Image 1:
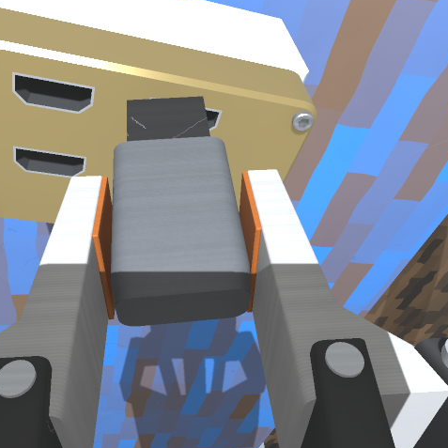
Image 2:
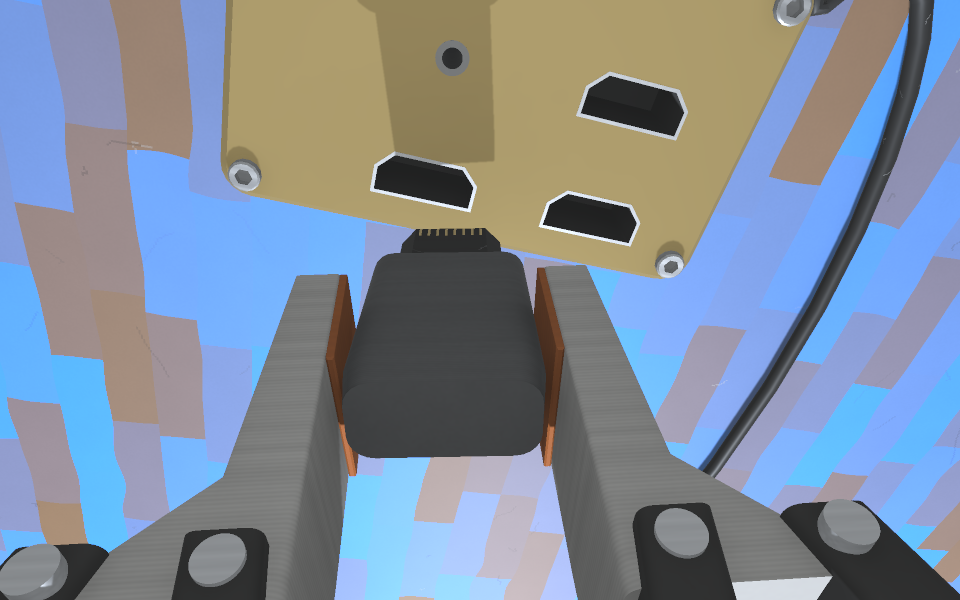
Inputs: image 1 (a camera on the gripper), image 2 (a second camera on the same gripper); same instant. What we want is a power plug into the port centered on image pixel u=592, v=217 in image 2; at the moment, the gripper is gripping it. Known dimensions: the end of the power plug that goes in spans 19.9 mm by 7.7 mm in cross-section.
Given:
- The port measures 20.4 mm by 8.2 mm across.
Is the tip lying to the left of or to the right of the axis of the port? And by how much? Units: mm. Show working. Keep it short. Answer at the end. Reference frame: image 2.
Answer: Tip at (451, 245), port at (592, 217)
Gap along the axis ≈ 10.6 mm
Pushed straight in, it lands at (450, 223)
Its miss has a component of 139.1 px to the left
Scale that way ≈ 4.58 px/mm
Offset = 139.1 / 4.58 = 30.4 mm
Answer: Left, 30.4 mm

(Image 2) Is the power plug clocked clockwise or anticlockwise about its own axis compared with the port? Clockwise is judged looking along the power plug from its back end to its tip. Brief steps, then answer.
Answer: Across its tip, its midline runs from (402, 246) to (499, 245)
Matched to the port, that would run from (403, 235) to (498, 256)
So it's rolled about 14° anticlockwise
Answer: Anticlockwise

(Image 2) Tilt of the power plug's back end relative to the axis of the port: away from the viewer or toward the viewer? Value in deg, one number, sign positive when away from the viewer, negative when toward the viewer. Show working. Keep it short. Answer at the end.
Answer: If it were straight, the power plug would be seen about 28° from end-on
It's seen about 22° from end-on
Its back end leans 28 - 22 = 6° toward the viewer, so its tip points away from the viewer
Answer: -6
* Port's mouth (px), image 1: (53, 94)
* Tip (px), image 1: (165, 109)
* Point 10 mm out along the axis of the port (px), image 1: (48, 114)
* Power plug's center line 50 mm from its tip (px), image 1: (180, 270)
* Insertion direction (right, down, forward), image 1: [-0.08, -0.69, 0.72]
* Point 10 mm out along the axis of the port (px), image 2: (601, 238)
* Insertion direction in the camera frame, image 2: [-0.04, -0.55, 0.83]
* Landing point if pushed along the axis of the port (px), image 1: (164, 89)

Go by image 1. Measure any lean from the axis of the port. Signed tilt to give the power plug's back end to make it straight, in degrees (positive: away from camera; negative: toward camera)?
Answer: -6°
